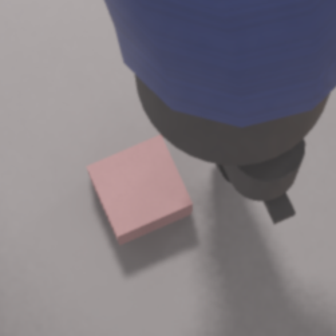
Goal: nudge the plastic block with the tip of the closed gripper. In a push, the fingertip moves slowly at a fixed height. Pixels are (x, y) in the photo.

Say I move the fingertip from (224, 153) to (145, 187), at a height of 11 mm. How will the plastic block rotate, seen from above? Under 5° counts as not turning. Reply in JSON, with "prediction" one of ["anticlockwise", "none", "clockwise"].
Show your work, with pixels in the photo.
In the photo, it goes mostly left.
The center of mass is at (140, 190).
The push's line passes through the center of mass.
Pushing left, through the center of mass, slides it with almost no turn.
Answer: {"prediction": "none"}
